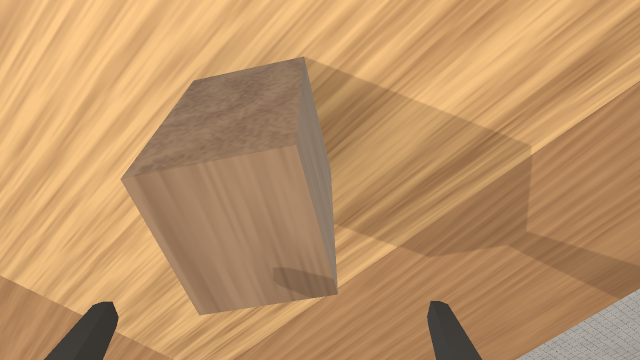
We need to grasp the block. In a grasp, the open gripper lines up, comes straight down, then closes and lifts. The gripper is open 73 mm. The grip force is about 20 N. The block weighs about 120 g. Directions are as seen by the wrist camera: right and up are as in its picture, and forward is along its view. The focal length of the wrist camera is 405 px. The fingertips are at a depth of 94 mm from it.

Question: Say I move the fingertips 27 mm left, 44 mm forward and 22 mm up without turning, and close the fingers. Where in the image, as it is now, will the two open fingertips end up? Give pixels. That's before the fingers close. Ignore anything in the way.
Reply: [103, 203] and [316, 204]

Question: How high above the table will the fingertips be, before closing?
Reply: 51 mm

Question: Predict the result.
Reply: A finger hits the block on the way in.

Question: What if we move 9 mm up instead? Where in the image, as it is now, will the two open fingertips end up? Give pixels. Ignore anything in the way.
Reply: [115, 271] and [428, 270]

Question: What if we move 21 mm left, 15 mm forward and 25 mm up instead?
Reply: [64, 200] and [336, 200]

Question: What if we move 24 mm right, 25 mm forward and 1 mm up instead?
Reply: [241, 278] and [488, 278]

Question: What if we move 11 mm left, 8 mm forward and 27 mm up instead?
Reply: [88, 192] and [377, 193]

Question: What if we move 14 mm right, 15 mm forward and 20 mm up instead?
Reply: [195, 216] and [465, 216]
